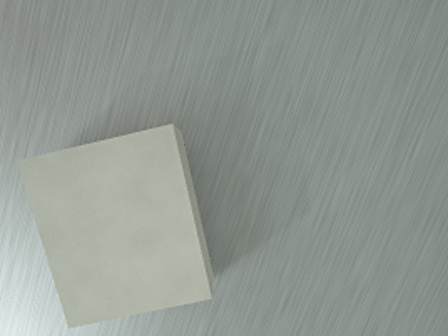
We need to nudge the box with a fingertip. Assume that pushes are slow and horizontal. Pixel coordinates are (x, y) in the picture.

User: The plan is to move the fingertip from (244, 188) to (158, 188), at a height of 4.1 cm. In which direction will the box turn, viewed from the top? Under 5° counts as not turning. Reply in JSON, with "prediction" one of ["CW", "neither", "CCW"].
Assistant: {"prediction": "CCW"}

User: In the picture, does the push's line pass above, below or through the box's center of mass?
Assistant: Above it

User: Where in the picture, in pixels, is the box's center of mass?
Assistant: (126, 226)

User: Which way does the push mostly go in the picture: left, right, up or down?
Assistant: left
